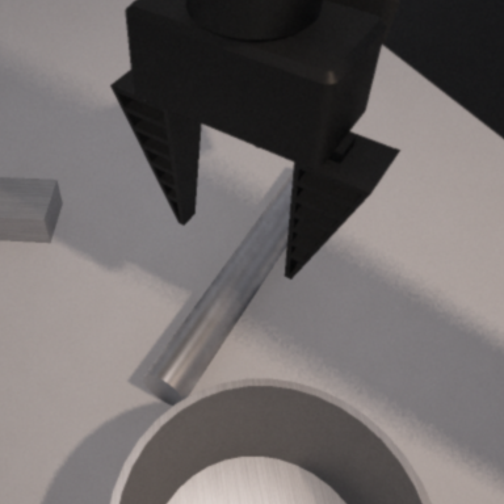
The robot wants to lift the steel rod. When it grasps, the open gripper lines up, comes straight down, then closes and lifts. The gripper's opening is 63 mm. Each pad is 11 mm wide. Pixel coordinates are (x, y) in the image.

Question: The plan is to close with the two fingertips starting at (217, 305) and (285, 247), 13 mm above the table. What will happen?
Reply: A finger hits the steel rod on the way in.
